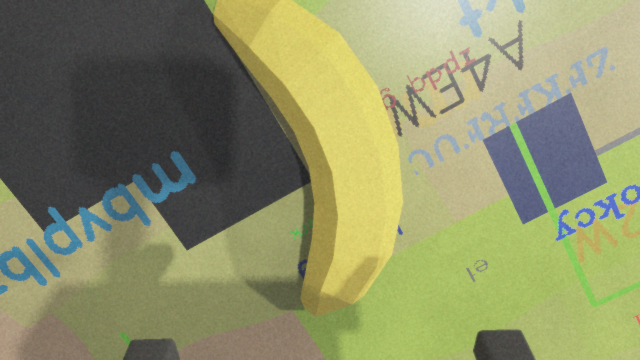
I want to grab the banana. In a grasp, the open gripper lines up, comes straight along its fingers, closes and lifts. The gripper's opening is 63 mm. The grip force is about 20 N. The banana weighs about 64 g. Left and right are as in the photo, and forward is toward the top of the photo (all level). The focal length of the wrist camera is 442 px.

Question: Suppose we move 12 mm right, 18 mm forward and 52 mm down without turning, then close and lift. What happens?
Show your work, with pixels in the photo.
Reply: Open fingertips: [262, 190] and [463, 185]
Their height above the table: 32 mm
Way in: clear.
Between the pads: nothing. They close 4 mm short of it.
Answer: The fingers miss it, and close on air.
